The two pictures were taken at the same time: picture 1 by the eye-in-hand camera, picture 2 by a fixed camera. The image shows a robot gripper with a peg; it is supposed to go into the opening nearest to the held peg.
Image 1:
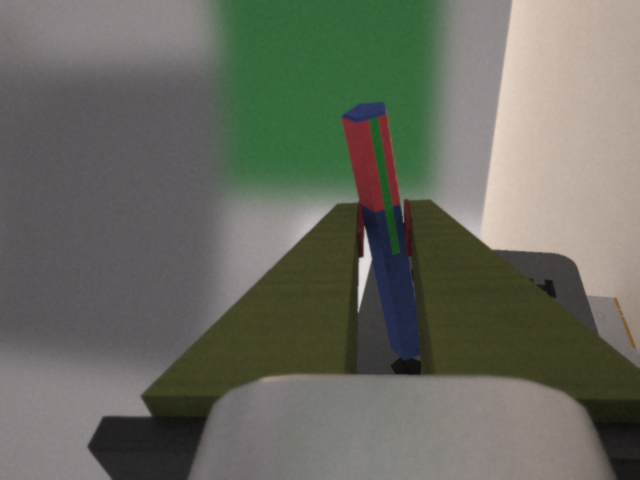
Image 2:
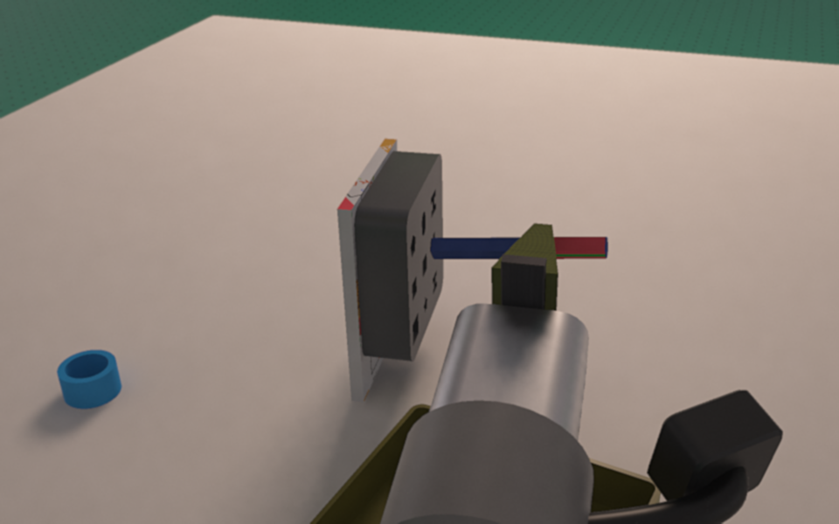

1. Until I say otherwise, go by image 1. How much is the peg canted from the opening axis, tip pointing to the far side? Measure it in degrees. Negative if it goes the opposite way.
1

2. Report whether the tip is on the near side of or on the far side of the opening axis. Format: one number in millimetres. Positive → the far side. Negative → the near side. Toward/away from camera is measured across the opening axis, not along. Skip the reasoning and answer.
0.7

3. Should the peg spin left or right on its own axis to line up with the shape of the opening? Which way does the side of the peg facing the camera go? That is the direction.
Left

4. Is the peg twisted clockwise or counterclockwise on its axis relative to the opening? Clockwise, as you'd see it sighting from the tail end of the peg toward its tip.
Counterclockwise

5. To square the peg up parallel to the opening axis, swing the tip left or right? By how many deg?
7° left

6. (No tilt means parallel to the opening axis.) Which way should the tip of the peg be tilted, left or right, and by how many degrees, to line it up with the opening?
Left, 7 degrees
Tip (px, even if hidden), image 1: (408, 348)
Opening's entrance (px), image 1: (406, 367)
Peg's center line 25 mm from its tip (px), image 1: (399, 297)
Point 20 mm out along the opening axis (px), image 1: (407, 329)
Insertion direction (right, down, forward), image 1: [0.10, 0.81, 0.58]
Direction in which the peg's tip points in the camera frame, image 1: [0.22, 0.79, 0.57]
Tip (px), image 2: (432, 247)
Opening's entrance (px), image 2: (413, 245)
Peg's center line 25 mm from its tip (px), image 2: (480, 247)
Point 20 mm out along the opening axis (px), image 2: (451, 249)
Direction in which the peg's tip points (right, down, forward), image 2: [-0.96, 0.00, 0.28]
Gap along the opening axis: 10.0 mm
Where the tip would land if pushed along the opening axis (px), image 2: (413, 245)
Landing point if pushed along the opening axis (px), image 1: (408, 366)

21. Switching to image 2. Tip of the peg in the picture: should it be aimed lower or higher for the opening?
higher

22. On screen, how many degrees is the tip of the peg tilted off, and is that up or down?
5°, down
